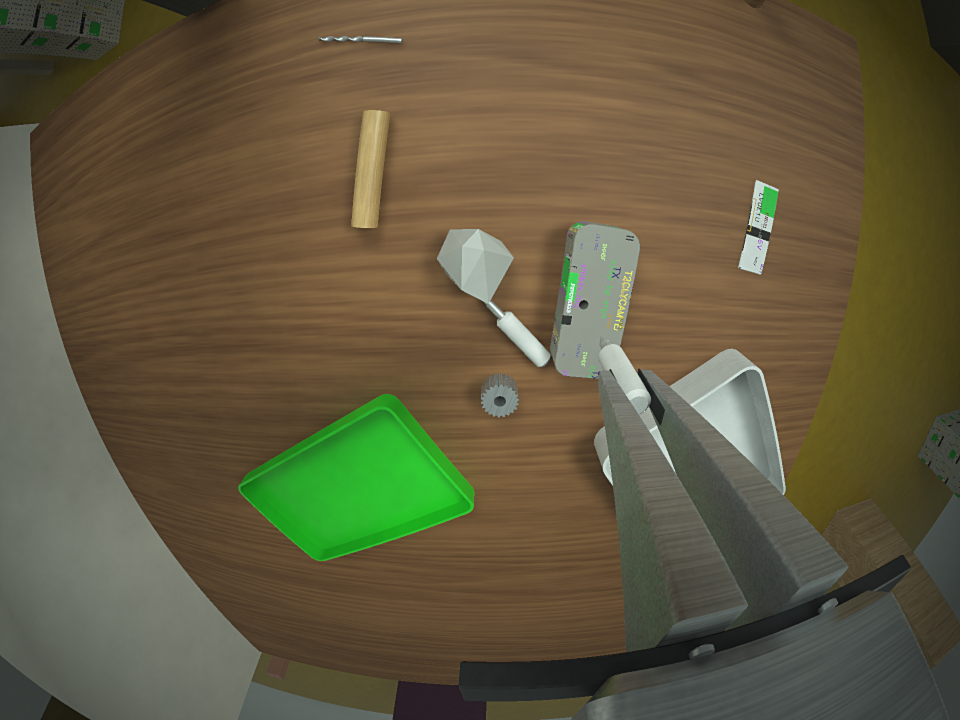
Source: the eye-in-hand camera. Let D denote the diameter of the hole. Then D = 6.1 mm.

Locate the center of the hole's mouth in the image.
[583, 304]

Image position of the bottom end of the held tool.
[600, 337]

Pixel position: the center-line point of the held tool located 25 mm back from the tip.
[612, 359]

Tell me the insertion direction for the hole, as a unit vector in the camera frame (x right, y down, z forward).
[0.03, -0.42, 0.90]

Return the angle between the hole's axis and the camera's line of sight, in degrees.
22°

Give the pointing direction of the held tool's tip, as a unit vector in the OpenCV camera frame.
[0.04, -0.46, 0.88]

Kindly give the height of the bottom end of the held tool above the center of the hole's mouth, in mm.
36.8 mm

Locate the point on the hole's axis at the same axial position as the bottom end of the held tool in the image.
[598, 325]

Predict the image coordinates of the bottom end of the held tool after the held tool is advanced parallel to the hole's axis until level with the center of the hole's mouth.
[585, 315]

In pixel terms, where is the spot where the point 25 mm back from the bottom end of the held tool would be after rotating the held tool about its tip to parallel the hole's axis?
[613, 356]

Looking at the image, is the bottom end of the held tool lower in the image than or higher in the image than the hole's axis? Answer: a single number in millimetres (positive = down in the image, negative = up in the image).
6.8

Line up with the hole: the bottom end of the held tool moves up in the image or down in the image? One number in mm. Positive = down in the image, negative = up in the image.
-6.8

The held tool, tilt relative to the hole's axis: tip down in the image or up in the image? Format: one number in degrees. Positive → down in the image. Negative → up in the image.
-3
